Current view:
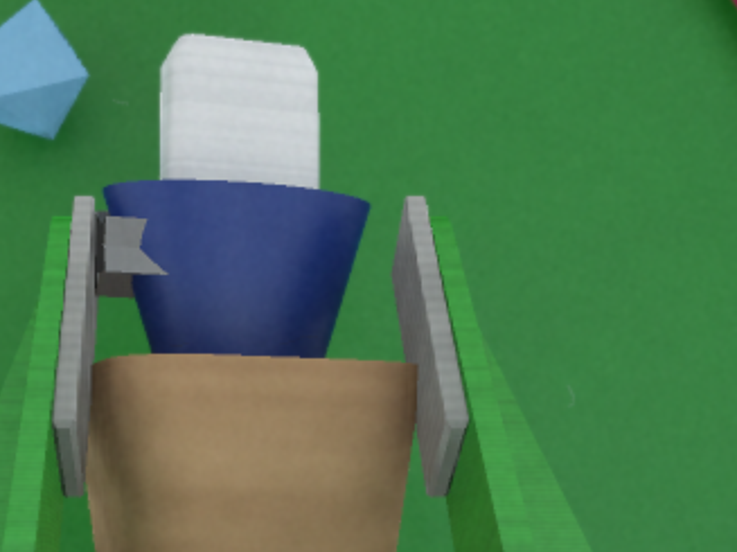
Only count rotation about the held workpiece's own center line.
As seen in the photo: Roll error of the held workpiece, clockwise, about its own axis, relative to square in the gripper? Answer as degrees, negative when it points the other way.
16.6
